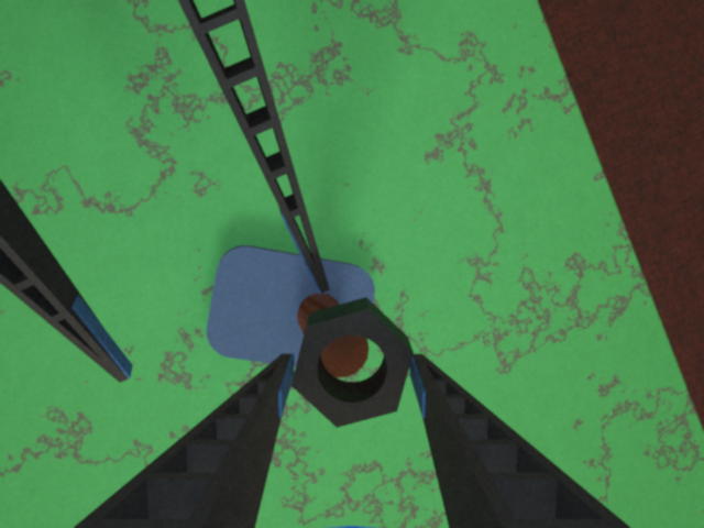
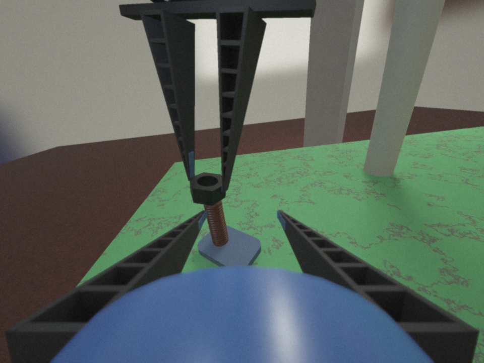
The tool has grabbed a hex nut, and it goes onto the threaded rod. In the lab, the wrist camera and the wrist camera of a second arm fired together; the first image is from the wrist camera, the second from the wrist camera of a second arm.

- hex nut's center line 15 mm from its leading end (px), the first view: [352, 367]
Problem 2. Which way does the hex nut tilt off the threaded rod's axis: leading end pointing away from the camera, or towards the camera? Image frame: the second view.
away
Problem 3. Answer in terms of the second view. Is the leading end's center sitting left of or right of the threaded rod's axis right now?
left
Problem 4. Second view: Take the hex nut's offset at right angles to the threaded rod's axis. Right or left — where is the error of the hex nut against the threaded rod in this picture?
Left
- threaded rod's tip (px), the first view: [341, 351]
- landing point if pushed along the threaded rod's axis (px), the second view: [209, 202]
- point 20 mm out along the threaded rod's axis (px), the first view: [352, 370]
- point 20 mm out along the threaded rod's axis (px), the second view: [208, 185]
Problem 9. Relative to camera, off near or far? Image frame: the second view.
Near
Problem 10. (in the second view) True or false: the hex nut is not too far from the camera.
True
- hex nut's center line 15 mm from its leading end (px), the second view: [207, 182]
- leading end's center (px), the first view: [352, 351]
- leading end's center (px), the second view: [207, 195]
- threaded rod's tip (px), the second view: [212, 201]
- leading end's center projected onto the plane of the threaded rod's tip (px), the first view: [346, 343]
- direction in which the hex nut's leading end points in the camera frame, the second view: [-0.08, 0.85, 0.51]
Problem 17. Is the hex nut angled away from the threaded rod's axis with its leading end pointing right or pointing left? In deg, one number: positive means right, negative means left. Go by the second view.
-9
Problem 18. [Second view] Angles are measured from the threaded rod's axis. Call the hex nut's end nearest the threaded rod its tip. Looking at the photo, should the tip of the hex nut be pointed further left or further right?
It should be pointed further right.
